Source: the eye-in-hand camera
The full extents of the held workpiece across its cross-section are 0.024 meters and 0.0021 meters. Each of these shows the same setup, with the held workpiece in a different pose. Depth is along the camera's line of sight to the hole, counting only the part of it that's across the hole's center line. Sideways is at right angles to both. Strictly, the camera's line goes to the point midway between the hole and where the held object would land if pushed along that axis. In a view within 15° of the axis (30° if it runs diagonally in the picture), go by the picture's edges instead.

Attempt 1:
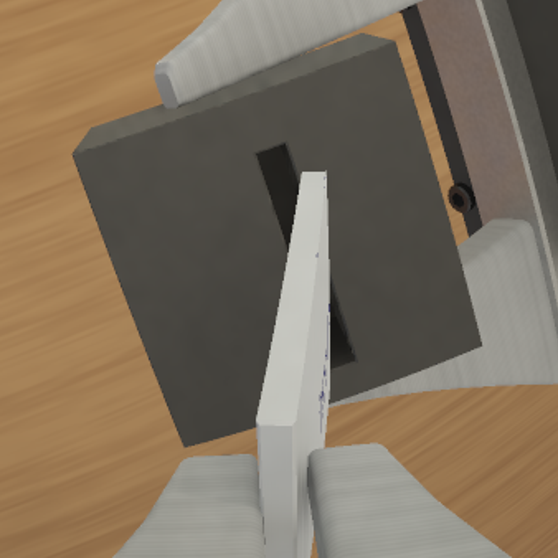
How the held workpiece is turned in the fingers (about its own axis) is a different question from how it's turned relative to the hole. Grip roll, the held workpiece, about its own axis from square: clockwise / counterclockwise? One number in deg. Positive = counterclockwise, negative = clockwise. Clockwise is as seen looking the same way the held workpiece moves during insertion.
2.0

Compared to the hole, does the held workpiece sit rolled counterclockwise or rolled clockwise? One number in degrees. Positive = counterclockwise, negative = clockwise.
-14.7

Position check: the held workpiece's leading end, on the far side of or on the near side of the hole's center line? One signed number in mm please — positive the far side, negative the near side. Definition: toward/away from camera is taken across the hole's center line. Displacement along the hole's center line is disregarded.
0
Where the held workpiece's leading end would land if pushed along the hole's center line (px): (308, 264)

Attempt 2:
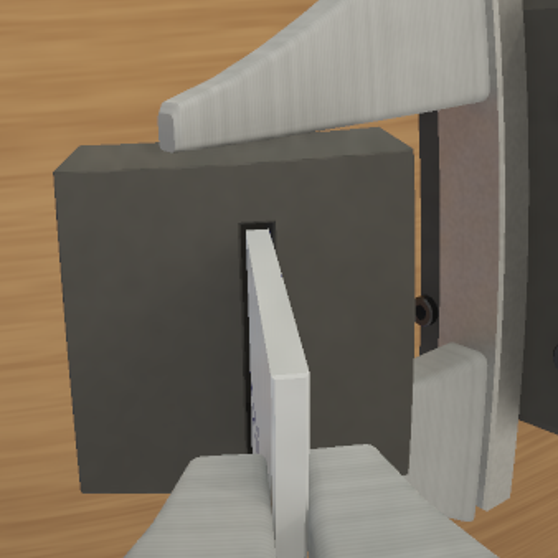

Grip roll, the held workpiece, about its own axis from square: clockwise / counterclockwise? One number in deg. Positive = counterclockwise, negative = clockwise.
0.0

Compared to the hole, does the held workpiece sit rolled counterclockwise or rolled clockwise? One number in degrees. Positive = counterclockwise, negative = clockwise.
0.0

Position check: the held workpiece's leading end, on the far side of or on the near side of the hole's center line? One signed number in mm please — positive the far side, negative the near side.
0
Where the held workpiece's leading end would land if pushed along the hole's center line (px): (260, 347)
